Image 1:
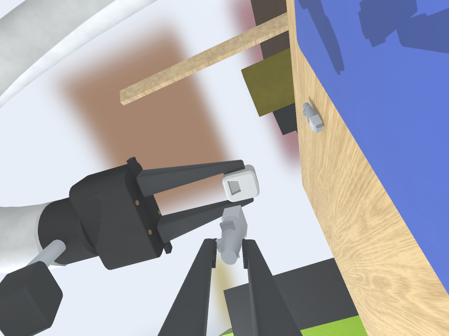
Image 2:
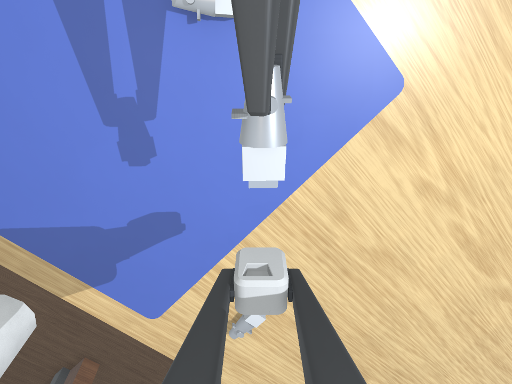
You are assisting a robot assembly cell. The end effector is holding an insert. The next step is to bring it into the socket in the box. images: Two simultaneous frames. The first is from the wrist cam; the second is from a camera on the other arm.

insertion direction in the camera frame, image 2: [0.00, 0.91, 0.41]
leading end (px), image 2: (262, 184)
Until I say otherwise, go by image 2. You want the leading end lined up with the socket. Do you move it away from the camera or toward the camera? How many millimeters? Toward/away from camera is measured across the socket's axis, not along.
toward, 2.3 mm
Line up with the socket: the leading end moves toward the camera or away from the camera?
toward
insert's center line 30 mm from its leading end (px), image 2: (263, 122)
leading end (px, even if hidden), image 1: (236, 213)
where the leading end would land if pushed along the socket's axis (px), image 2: (261, 266)
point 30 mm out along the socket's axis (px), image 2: (257, 221)
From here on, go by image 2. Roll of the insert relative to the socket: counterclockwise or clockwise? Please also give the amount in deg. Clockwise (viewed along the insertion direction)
counterclockwise, 2 degrees
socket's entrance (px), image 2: (257, 269)
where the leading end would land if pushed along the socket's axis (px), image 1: (237, 188)
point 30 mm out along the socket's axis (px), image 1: (233, 200)
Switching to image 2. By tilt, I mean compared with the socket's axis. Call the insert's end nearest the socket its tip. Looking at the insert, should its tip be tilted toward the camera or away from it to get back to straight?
toward
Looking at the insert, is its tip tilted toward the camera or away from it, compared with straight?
away
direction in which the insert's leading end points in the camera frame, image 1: [0.14, -0.35, 0.93]
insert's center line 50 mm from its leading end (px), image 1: (229, 254)
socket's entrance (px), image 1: (234, 187)
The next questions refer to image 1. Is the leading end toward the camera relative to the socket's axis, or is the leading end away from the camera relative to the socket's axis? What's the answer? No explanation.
away
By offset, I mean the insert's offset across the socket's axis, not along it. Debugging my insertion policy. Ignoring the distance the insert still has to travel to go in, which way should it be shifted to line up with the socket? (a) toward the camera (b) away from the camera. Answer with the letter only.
a
